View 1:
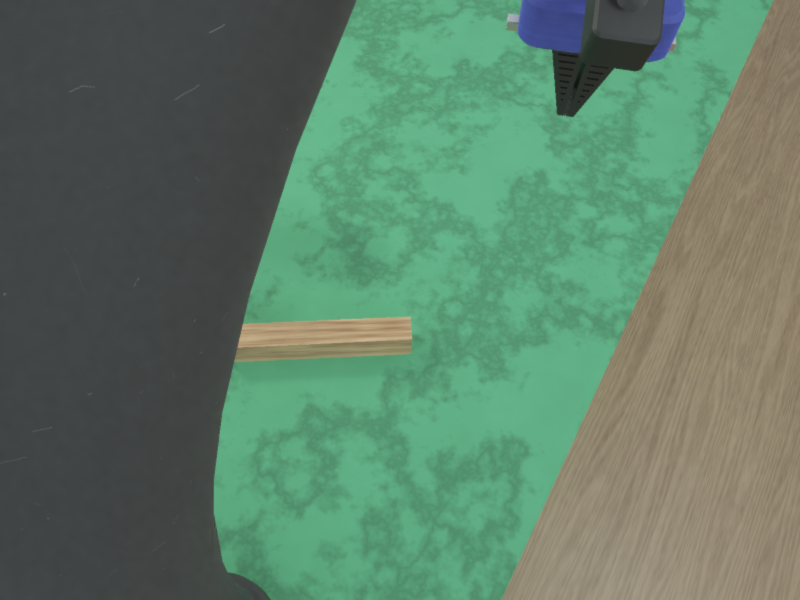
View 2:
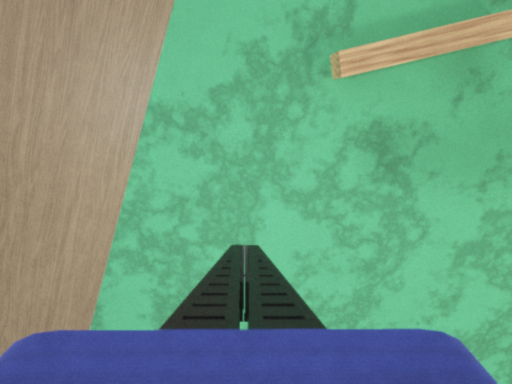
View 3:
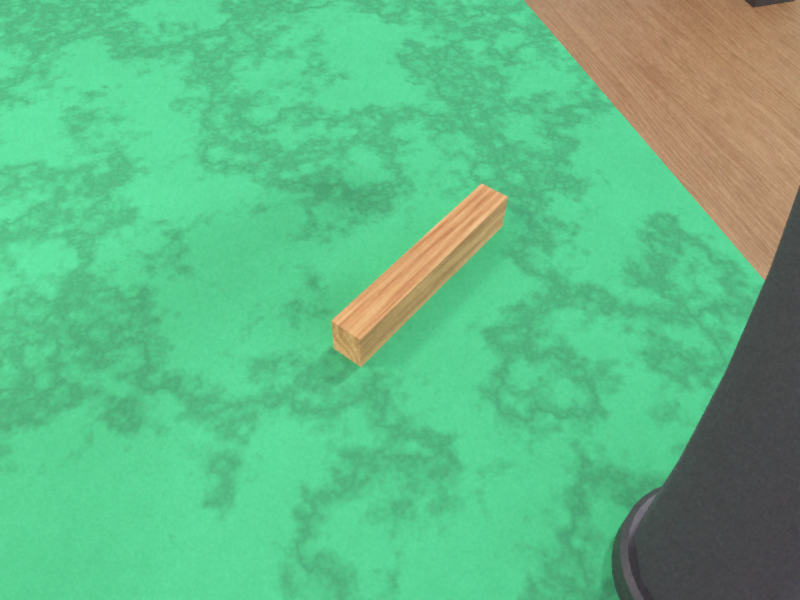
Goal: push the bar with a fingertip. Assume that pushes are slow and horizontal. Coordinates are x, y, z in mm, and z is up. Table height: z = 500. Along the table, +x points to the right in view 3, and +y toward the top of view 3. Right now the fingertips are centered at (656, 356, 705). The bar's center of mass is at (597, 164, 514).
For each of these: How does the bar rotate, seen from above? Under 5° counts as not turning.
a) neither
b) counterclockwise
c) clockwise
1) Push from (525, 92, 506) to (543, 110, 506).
a
